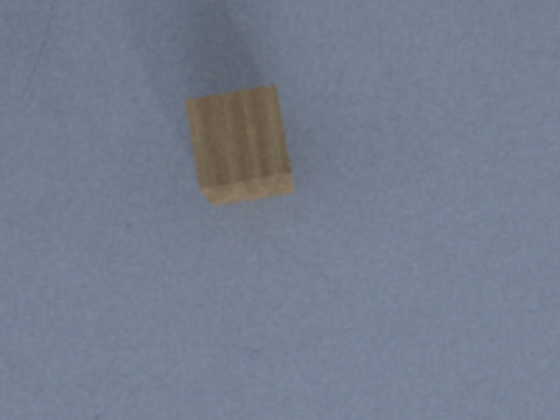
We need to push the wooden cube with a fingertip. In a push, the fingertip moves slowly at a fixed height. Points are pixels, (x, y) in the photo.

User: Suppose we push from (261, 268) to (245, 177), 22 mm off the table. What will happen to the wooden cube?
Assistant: It slides along with almost no turn.
